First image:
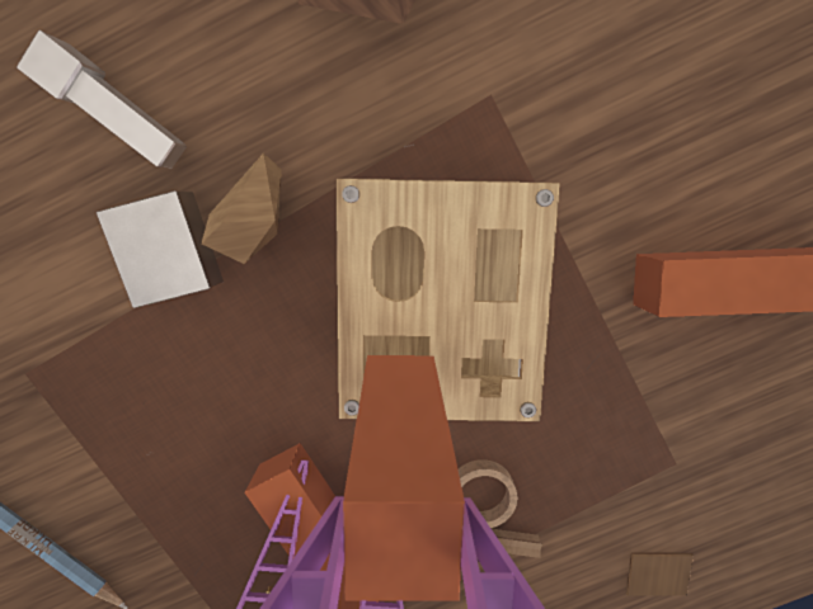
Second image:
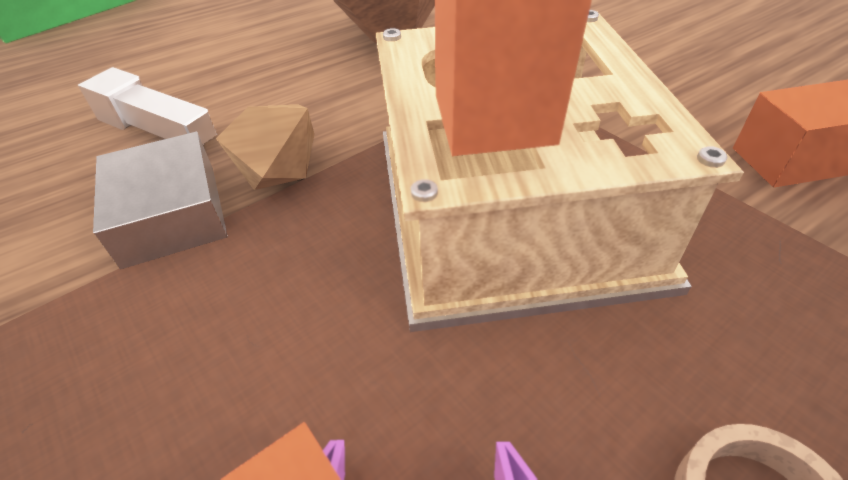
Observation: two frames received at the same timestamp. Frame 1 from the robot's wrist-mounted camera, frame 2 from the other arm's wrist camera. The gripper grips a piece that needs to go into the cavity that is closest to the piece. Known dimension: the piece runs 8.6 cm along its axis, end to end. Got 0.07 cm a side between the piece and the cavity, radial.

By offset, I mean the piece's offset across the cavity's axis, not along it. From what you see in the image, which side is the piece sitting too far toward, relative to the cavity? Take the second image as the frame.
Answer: The right

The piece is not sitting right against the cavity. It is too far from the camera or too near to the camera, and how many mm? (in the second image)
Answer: Too near to the camera, by 3 mm.

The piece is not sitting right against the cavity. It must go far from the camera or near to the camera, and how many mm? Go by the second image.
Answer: Far from the camera, by 3 mm.

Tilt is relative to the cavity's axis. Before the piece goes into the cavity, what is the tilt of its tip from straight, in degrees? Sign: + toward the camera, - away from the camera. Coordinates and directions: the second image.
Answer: -2°

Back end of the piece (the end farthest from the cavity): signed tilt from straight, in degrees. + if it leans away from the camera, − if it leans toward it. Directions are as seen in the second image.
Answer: -2°
